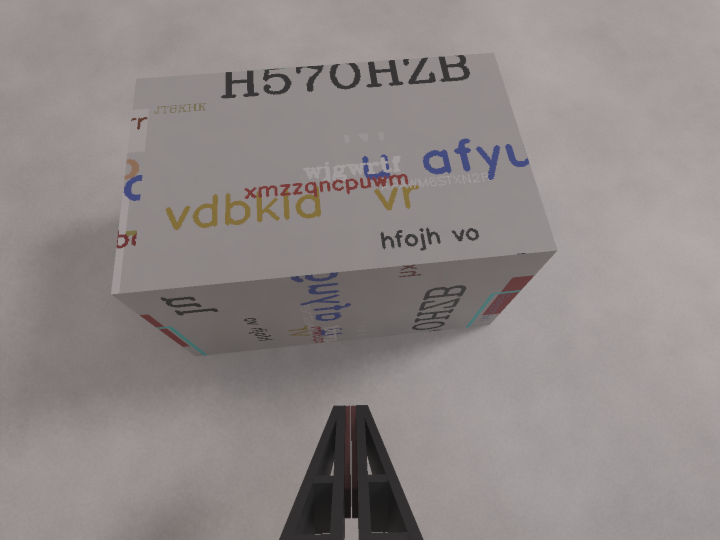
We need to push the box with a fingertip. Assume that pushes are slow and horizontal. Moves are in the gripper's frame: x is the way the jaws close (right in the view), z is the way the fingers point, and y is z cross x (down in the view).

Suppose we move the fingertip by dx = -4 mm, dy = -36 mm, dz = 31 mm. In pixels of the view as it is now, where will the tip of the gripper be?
(334, 242)

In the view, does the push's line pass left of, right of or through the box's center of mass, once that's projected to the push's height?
Through it

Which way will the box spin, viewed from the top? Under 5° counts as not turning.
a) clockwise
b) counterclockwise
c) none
c

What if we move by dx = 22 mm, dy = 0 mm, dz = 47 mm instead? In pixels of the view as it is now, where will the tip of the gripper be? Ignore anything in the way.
(416, 336)

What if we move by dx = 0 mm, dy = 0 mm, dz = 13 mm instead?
(350, 389)

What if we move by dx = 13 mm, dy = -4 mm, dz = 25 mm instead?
(395, 353)

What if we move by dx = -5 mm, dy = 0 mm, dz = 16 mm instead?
(331, 384)
